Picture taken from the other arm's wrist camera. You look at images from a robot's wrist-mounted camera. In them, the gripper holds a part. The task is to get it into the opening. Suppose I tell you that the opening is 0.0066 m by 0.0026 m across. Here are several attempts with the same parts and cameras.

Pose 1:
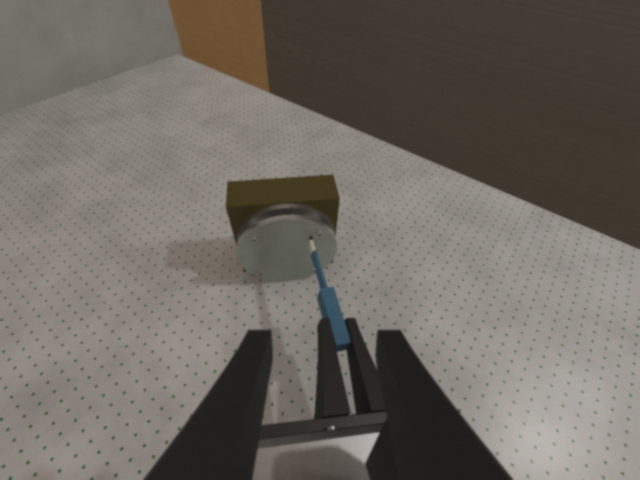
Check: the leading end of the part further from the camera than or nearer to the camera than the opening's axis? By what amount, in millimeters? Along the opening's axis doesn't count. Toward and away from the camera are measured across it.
1.6 mm nearer
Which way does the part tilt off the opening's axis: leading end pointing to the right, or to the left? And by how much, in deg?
5.8 degrees left
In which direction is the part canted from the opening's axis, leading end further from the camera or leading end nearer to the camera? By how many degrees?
3.9 degrees nearer
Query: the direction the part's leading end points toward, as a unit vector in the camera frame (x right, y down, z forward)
[-0.25, -0.79, 0.57]

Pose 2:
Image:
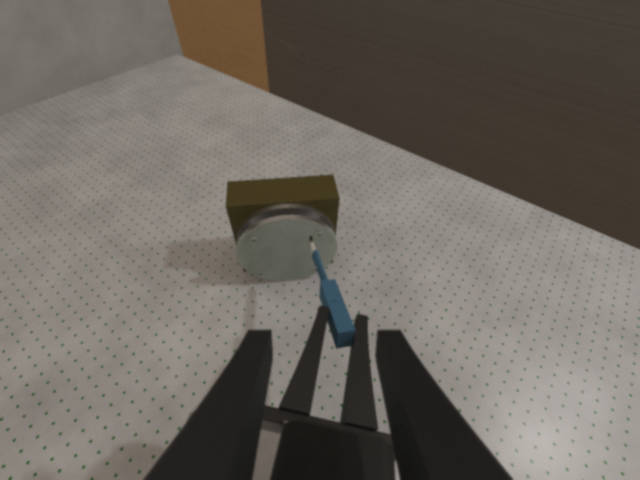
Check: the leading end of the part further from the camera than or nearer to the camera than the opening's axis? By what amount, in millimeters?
7.4 mm nearer
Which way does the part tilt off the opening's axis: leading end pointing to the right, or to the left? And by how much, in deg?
6.8 degrees left
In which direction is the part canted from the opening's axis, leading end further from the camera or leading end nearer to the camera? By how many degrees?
12.3 degrees further
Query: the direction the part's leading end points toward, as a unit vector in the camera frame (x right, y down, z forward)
[-0.24, -0.59, 0.77]

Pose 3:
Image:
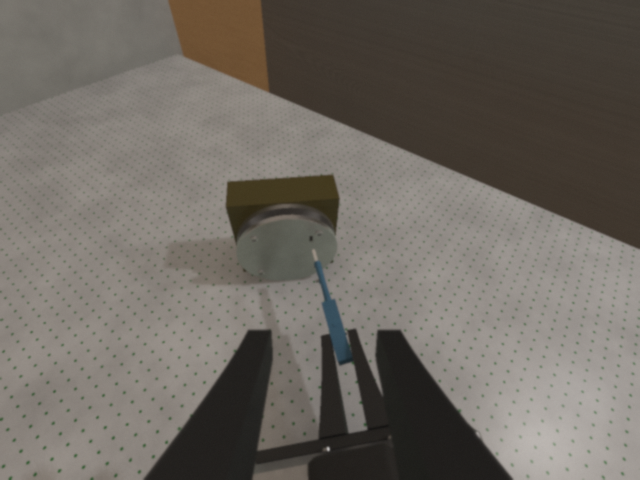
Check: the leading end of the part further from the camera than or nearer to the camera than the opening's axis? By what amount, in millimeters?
1.3 mm further
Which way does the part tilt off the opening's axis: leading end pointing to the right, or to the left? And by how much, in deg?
5.9 degrees left
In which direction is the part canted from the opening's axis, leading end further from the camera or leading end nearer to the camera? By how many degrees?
6.1 degrees nearer
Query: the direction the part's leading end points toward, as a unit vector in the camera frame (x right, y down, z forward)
[-0.25, -0.81, 0.53]

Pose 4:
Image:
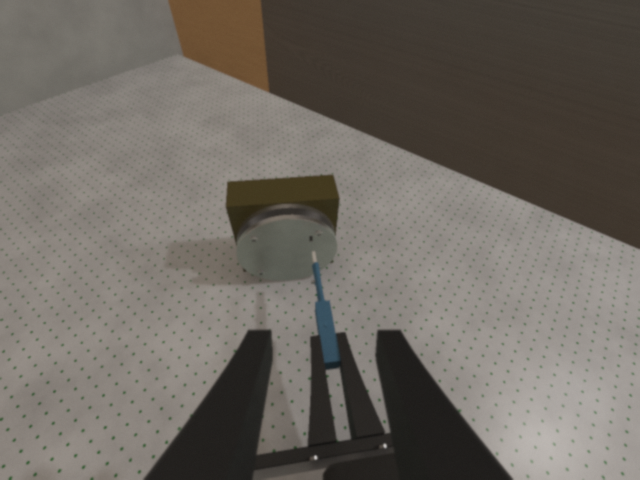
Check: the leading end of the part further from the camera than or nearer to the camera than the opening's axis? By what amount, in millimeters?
0.0 mm
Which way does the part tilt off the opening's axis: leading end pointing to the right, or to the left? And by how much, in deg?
0.0 degrees
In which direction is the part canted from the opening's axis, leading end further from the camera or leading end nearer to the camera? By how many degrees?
0.0 degrees
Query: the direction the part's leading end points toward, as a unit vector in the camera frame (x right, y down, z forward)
[-0.14, -0.77, 0.63]

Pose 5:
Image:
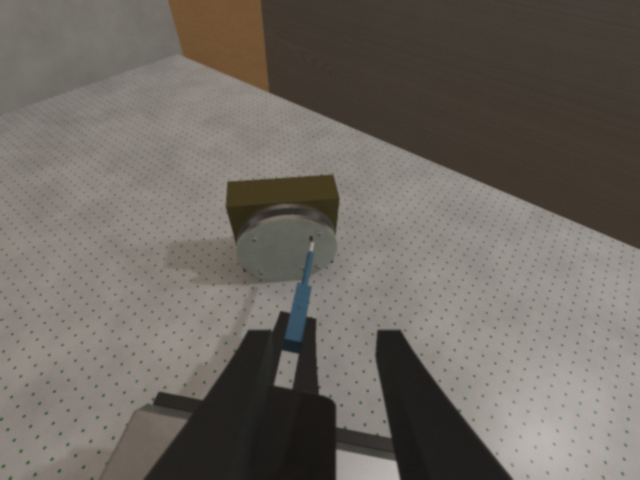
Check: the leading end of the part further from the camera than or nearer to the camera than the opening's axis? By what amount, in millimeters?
4.7 mm nearer
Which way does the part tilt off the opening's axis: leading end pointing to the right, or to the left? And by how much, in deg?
14.3 degrees right
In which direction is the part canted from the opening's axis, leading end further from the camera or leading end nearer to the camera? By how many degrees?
9.8 degrees further
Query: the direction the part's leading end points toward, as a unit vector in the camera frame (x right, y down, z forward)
[0.12, -0.67, 0.73]

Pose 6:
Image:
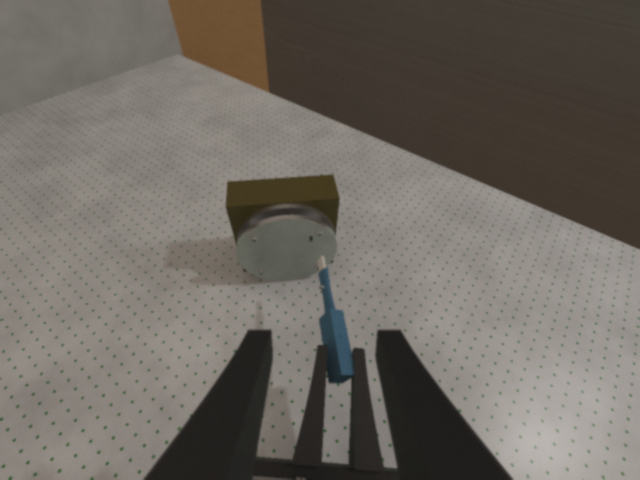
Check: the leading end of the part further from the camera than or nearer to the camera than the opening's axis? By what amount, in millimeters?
6.4 mm nearer
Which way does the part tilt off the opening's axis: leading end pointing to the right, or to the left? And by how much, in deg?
0.0 degrees
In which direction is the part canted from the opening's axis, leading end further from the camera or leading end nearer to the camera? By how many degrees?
0.0 degrees
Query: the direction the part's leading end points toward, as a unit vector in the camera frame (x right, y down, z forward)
[-0.14, -0.77, 0.63]

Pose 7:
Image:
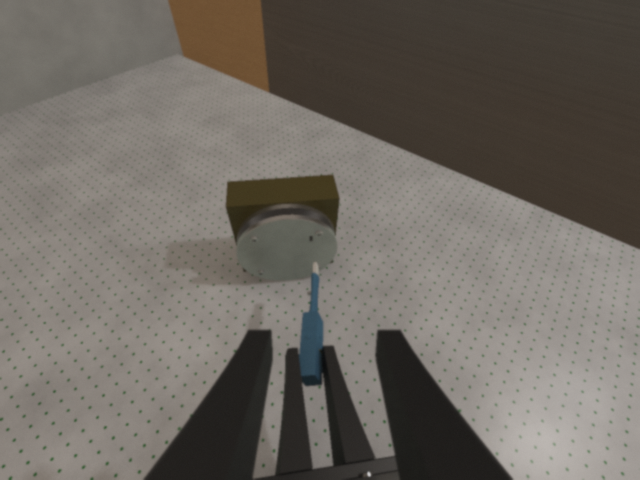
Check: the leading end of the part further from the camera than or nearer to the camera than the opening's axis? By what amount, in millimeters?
1.1 mm nearer
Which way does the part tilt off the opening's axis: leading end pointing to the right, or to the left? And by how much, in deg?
9.2 degrees right
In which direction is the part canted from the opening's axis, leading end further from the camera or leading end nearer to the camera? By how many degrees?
7.5 degrees further
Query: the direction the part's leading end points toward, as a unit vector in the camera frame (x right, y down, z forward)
[0.03, -0.70, 0.72]

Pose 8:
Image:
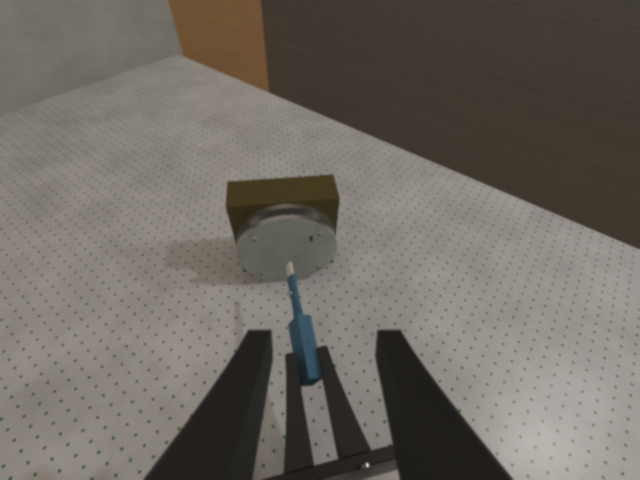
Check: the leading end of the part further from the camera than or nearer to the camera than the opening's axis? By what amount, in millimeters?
1.0 mm nearer
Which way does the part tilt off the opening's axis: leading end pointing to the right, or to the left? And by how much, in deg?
4.1 degrees left
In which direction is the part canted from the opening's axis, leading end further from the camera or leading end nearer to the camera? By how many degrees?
1.2 degrees nearer
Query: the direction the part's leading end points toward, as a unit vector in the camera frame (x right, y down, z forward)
[-0.21, -0.77, 0.60]
